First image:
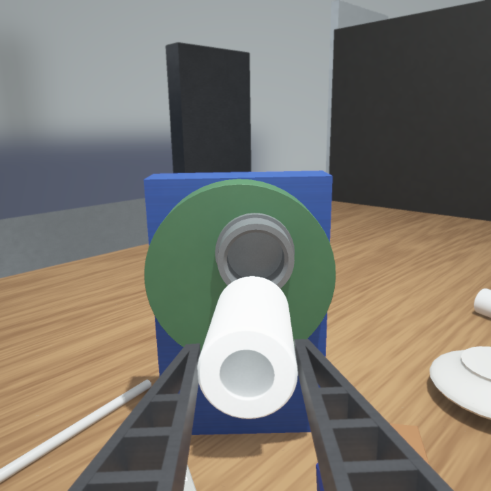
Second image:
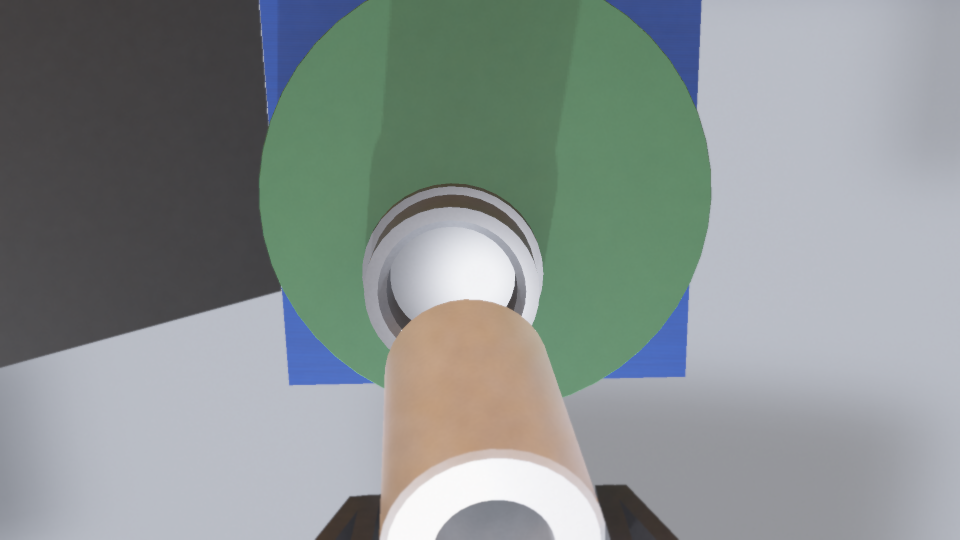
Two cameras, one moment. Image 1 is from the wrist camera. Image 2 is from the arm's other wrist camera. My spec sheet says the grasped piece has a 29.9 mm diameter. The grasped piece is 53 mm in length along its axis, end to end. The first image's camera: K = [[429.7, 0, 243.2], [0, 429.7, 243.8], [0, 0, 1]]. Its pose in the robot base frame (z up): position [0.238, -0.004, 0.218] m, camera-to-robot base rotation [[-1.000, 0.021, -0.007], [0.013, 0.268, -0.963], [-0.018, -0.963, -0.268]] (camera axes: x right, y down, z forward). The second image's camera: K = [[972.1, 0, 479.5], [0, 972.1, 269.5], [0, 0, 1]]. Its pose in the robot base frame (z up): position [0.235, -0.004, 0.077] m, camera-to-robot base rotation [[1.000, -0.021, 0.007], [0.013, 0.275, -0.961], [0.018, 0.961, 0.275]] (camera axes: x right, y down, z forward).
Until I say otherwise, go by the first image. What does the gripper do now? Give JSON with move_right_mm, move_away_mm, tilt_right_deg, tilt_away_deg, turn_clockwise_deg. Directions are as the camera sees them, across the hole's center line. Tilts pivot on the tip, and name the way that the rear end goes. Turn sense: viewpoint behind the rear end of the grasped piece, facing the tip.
{"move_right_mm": 4.0, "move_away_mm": -2.3, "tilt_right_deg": 3, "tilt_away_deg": 4, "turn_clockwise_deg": 0}
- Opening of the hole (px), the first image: [255, 261]
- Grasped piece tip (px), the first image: [252, 311]
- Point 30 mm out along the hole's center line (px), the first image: [258, 280]
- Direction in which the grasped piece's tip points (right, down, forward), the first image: [0.05, -0.21, 0.98]
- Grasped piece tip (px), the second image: [467, 376]
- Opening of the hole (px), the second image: [451, 292]
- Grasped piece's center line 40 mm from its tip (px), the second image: [486, 499]
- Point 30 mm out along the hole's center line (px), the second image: [449, 335]
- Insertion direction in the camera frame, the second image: [-0.01, -0.28, 0.96]
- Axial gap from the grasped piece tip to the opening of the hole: 59 mm
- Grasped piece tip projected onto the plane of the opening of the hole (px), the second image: [467, 282]
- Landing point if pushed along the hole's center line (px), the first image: [249, 266]
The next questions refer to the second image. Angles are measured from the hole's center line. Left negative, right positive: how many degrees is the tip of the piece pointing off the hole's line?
-4°
